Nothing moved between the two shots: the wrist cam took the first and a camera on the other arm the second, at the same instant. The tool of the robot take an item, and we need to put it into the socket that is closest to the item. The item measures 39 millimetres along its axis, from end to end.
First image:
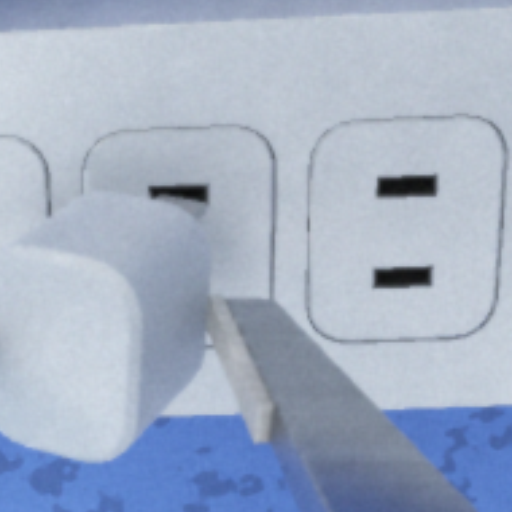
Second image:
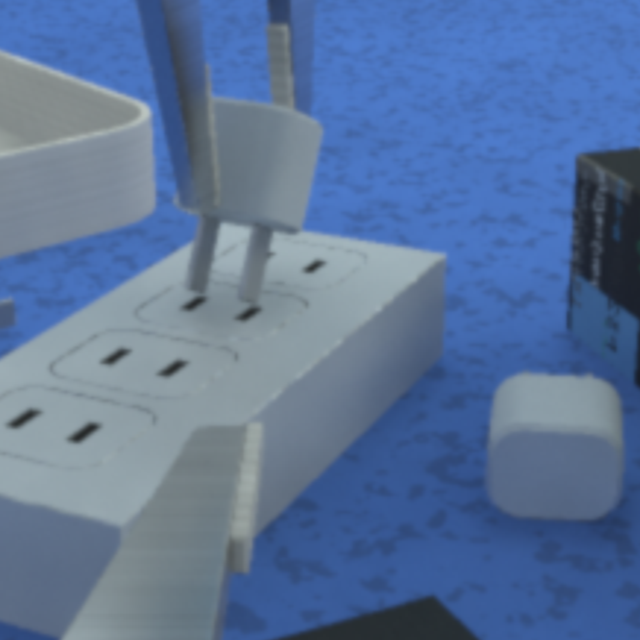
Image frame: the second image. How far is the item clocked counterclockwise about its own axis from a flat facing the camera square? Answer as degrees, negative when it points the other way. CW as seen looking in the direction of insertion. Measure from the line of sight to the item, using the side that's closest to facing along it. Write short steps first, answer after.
Across its tip, its midline runs from (191, 290) to (250, 302)
Square to the camera, that would run from (186, 289) to (254, 303)
So it's rolled about 31° clockwise
Answer: -31
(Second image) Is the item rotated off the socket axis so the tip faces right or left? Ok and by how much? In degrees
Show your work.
Tip at (220, 296)
30 mm back along its center line: (251, 152)
If it were straight, that would be at (215, 154)
The difference has a component of 37.2 px right
At about 5.02 px/mm, that's 37.2 / 5.02 = 7.4 mm
Its rear end leans asin(7.4 / 30) = 14° that way, so its tip points left
Answer: left, 14°
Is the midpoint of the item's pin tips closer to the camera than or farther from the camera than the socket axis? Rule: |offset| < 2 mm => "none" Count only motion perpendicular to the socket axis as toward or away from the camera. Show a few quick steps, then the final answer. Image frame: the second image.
The second image: tip at (220, 296), socket at (221, 308)
The first image: tip at (181, 249), socket at (179, 241)
Let g be the gap along the axis, d the offset away from the second image's camera, and s the offset to the right in the second image
s ≈ -0.1 mm
In the second image it looks 2.5 mm out along the axis: 0.92 g + 0.38 d = 2.5
In the first image it looks 0.0 mm across the axis (right is positive): -0.97 d - 0.25 s = 0.0
Solving: g = 2.7 mm, d = 0.0 mm
Answer: none
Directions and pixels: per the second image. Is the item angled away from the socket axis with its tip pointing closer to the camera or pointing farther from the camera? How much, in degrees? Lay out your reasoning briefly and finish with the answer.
If it were straight, the item would be seen about 68° from end-on
It's seen about 92° from end-on
Its rear end leans 92 - 68 = 24° farther from the camera, so its tip points closer to the camera
Answer: closer, 24°
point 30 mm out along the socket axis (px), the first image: (207, 331)
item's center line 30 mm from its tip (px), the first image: (85, 330)
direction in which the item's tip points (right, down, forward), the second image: [-0.21, 0.98, -0.01]
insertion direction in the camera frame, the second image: [0.00, 0.91, 0.41]
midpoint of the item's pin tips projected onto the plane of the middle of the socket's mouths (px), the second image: (221, 308)
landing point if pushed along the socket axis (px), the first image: (178, 242)
